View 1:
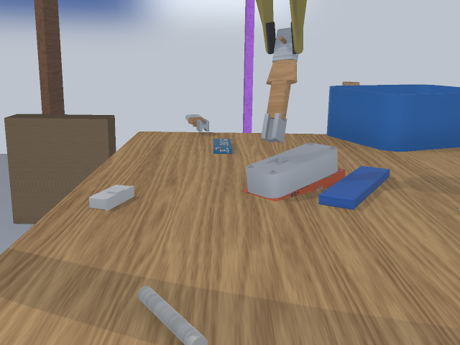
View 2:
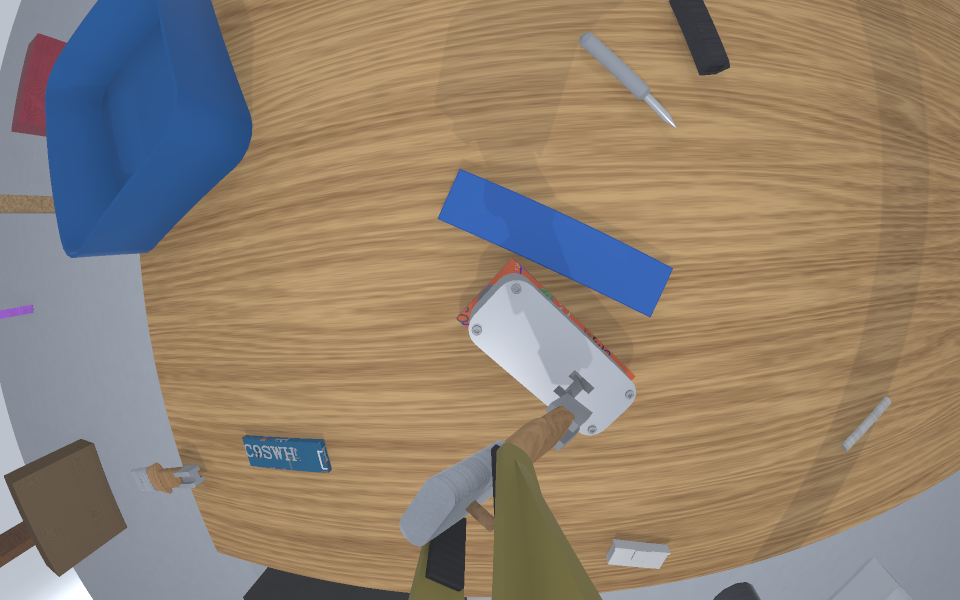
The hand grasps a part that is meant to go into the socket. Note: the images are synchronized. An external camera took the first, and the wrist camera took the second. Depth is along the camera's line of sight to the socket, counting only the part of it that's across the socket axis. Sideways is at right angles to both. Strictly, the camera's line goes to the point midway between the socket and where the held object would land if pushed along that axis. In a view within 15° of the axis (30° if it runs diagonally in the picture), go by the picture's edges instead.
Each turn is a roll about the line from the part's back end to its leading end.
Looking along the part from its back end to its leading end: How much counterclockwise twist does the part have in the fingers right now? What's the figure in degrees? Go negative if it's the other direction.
+5

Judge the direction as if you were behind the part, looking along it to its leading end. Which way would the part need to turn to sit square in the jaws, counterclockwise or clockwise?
clockwise

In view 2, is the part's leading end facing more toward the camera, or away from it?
away

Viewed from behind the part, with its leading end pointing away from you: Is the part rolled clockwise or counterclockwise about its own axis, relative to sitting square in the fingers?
counterclockwise
